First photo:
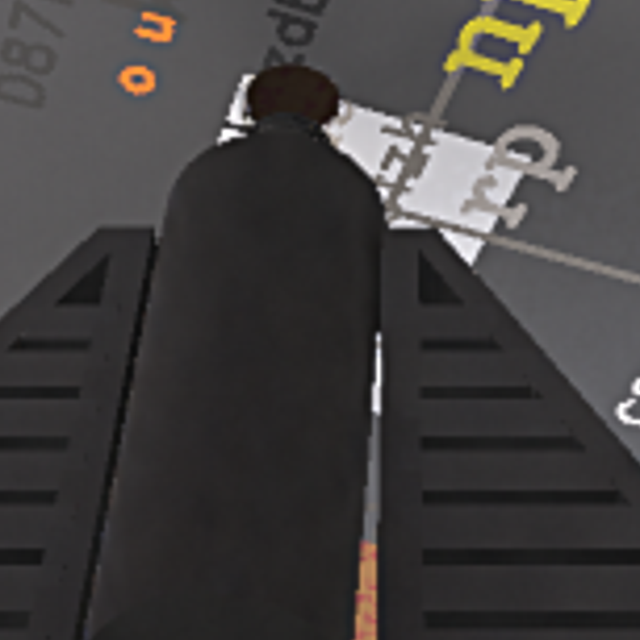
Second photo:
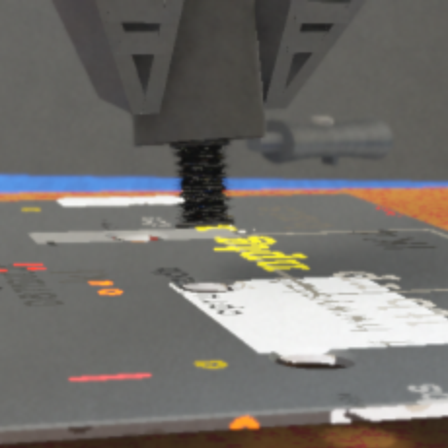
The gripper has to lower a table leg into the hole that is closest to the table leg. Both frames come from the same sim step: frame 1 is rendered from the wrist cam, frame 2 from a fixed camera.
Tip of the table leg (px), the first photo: [286, 151]
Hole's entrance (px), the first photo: [292, 106]
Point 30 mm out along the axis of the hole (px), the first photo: [270, 313]
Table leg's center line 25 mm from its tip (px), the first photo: [266, 304]
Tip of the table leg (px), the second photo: [205, 226]
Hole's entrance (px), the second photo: [209, 285]
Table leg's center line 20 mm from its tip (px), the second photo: [196, 96]
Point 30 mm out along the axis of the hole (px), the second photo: [213, 91]
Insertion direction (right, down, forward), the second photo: [-0.02, 0.95, 0.31]
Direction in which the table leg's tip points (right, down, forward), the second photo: [0.07, 0.98, 0.19]
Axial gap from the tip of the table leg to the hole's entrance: 9.2 mm
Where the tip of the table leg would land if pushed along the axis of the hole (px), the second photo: [204, 283]
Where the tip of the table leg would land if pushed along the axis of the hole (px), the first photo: [292, 95]
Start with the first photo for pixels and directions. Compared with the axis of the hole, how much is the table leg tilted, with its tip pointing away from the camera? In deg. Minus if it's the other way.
9
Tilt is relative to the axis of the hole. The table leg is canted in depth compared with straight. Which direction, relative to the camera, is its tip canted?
Away from the camera
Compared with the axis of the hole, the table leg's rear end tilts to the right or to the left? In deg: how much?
1° left
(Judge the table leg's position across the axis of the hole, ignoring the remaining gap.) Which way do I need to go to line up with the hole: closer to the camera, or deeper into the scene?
Deeper into the scene.
